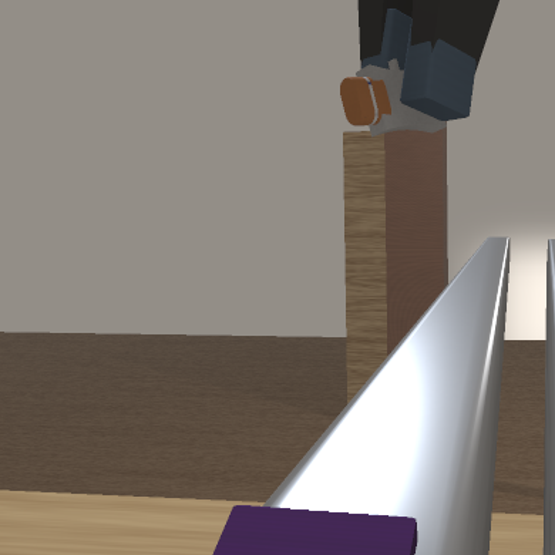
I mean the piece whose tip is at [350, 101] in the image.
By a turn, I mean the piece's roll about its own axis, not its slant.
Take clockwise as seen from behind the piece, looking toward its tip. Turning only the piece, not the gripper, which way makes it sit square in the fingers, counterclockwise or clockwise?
counterclockwise
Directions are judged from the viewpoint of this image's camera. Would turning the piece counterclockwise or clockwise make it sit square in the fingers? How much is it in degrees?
clockwise, 11°
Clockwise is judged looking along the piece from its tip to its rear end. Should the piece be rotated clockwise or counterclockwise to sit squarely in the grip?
clockwise
